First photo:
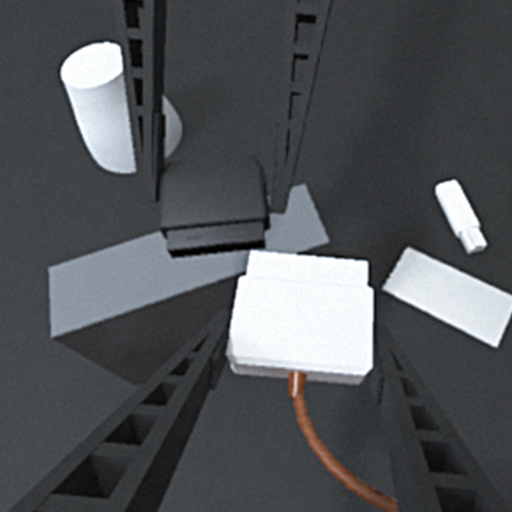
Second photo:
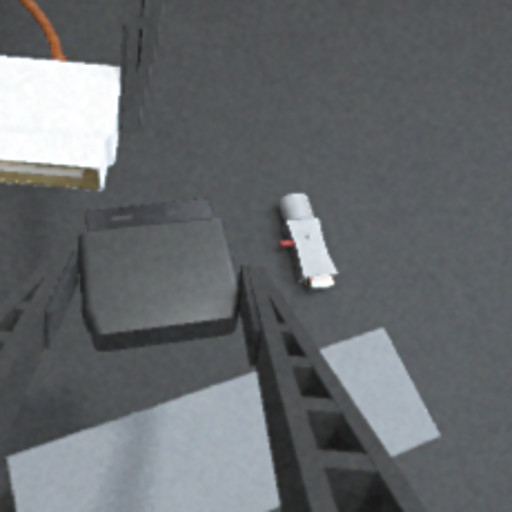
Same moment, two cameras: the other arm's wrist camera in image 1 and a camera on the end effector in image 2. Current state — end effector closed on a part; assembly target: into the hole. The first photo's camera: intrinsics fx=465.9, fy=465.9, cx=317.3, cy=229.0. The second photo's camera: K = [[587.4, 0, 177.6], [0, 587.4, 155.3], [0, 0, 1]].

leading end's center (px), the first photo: (217,249)
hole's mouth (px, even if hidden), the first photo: (308,265)
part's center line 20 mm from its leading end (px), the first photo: (215,194)
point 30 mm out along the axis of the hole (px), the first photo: (316,184)
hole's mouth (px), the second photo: (31,173)
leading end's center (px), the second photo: (148,212)
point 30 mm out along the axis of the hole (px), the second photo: (1,291)
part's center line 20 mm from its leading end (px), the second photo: (159,286)
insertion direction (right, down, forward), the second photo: [0.07, -0.82, 0.57]
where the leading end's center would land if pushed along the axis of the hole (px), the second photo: (150,194)
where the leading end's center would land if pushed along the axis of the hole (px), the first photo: (214,263)

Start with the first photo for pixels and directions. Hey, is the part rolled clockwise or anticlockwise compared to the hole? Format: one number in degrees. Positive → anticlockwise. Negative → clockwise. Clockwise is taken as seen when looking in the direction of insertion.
0

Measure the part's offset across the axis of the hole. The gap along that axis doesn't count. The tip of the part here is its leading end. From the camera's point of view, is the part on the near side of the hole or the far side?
The far side.

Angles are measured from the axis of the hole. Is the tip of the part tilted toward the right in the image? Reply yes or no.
yes

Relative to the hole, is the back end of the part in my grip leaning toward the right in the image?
No

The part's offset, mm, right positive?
-28.0 mm

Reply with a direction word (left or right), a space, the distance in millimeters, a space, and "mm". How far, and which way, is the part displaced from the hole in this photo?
left 28.0 mm

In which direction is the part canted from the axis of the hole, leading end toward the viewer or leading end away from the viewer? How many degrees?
3° away

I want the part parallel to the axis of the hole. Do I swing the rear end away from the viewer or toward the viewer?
away

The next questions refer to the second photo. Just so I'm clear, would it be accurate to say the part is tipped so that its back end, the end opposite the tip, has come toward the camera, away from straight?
Yes
